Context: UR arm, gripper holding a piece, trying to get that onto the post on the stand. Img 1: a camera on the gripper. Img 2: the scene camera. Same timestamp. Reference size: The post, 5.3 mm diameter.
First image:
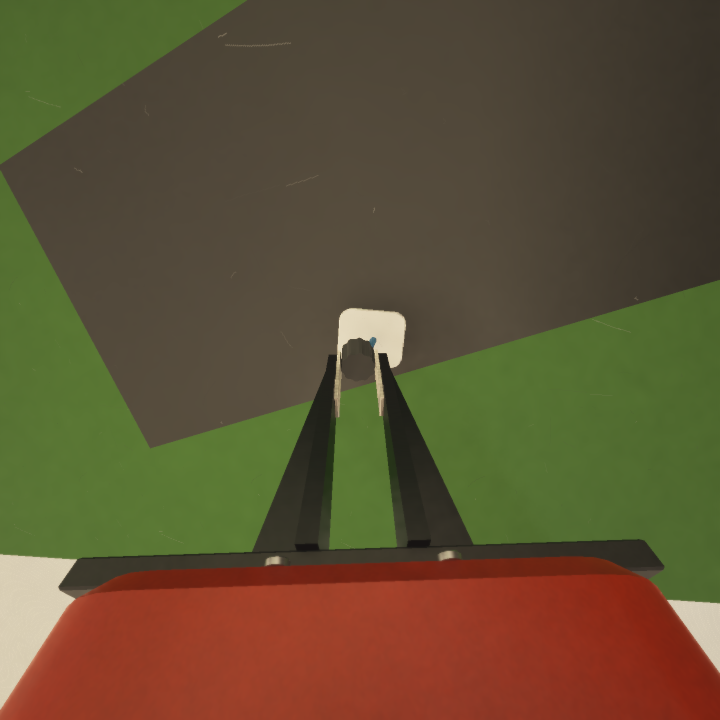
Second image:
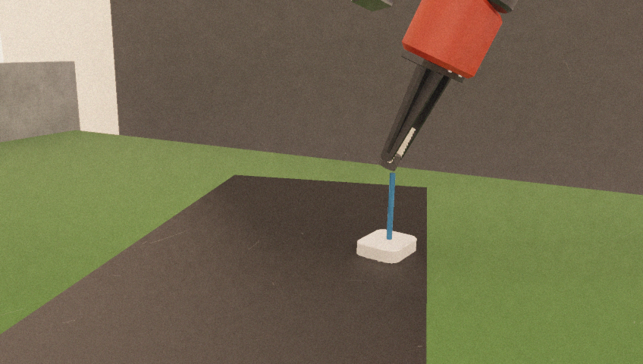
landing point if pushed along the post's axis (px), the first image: (359, 349)

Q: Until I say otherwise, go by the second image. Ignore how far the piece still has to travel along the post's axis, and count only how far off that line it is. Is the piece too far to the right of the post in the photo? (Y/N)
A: N

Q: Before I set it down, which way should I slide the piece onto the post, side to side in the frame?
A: Right
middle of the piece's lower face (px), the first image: (357, 351)
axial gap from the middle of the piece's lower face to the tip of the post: 6 mm
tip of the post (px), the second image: (392, 173)
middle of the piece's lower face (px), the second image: (386, 166)
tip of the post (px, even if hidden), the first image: (362, 359)
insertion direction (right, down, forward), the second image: [-0.02, 0.97, 0.24]
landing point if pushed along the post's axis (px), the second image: (386, 172)

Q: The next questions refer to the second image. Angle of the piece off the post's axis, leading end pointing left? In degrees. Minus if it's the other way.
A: 23

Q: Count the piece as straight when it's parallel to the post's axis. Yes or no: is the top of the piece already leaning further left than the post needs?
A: no
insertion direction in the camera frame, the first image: [0.14, -0.23, 0.96]
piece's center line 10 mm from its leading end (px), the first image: (357, 362)
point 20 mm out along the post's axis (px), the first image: (357, 369)
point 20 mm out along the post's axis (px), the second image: (393, 152)

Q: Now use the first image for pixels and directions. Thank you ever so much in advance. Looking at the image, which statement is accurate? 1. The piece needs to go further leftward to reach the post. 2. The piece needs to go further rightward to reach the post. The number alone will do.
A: 2
